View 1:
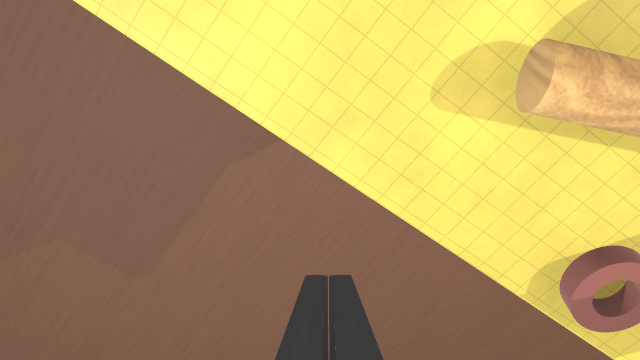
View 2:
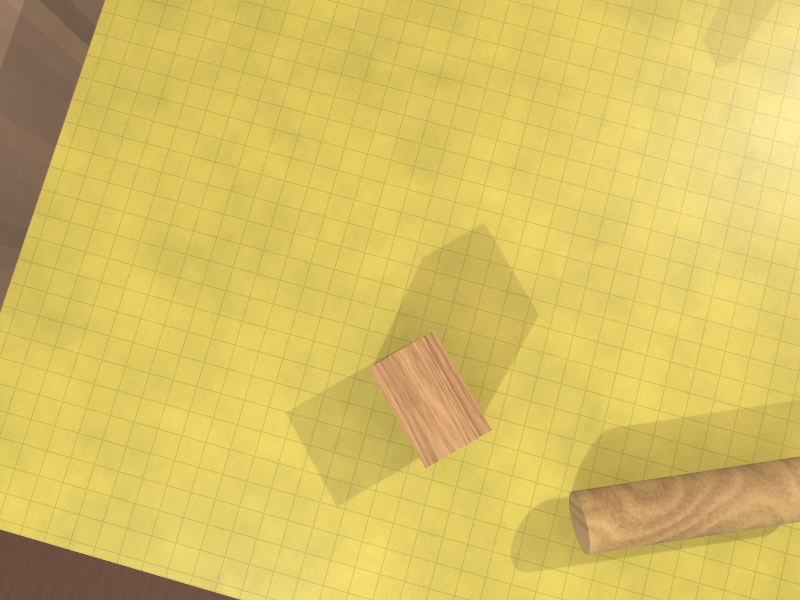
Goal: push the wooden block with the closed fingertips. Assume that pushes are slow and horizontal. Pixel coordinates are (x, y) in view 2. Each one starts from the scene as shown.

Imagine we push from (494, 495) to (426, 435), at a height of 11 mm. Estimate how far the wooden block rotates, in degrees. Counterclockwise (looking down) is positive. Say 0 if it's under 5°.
-15

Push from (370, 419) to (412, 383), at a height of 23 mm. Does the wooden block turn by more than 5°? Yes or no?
Yes

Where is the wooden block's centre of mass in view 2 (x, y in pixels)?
(428, 395)

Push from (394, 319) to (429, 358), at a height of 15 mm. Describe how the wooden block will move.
It slides, and turns clockwise by about 15° (seen from above).

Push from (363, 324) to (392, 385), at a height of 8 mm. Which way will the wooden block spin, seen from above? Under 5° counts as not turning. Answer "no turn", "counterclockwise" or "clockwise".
counterclockwise

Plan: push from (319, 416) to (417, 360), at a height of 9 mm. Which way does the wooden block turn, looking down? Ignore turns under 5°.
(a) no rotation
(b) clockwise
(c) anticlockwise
b

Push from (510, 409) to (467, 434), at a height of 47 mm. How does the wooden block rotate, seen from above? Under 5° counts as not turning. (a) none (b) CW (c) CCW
b

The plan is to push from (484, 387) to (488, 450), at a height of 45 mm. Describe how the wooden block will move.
It slides, and turns clockwise by about 15° (seen from above).
